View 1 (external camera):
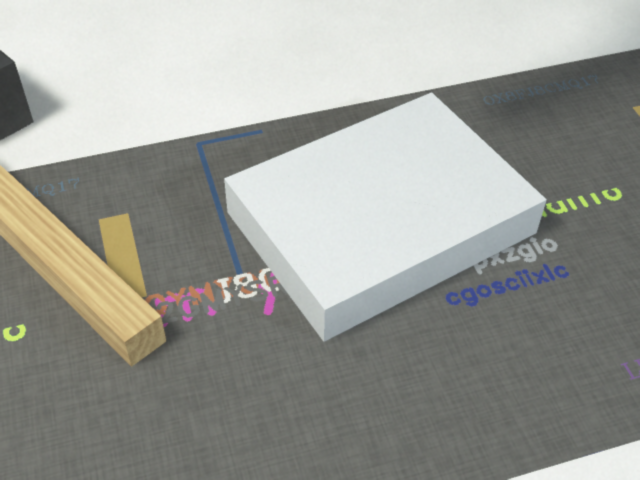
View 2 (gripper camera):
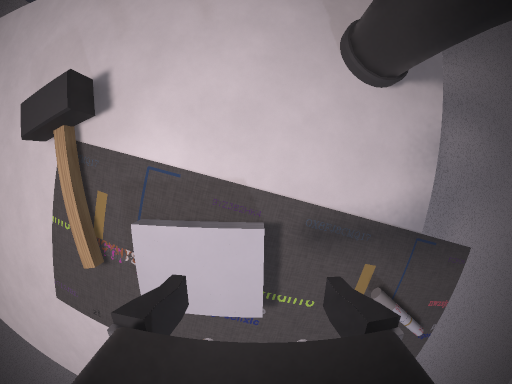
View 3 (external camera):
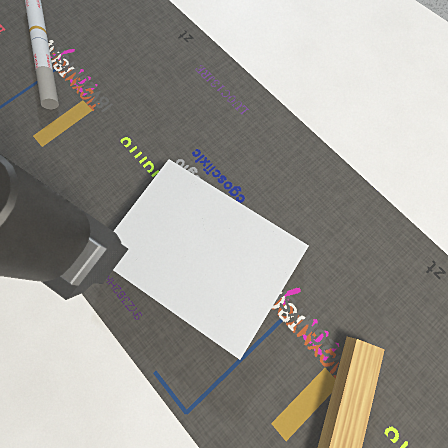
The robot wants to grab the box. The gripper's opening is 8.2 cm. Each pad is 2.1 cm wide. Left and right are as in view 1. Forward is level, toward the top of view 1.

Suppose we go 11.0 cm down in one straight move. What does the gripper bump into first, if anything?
The box
